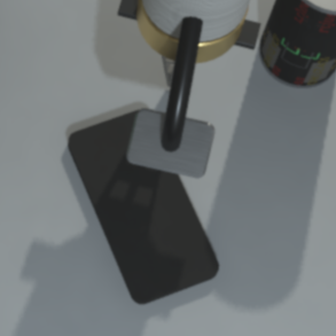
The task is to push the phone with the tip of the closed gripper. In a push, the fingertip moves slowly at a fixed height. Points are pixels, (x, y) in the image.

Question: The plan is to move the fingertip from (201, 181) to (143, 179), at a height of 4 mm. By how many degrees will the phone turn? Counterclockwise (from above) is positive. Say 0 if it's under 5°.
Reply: 21
